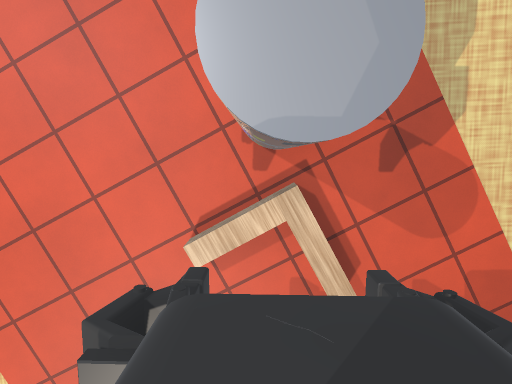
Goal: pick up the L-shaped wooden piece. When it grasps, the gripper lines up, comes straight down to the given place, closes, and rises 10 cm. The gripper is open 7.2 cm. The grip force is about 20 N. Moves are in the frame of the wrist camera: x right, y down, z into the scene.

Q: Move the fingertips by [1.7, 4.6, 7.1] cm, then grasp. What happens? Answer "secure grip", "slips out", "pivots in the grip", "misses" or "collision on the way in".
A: misses

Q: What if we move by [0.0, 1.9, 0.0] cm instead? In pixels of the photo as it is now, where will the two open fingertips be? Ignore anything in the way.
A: [209, 327] and [365, 330]

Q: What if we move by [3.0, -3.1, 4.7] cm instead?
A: [269, 213] and [386, 215]
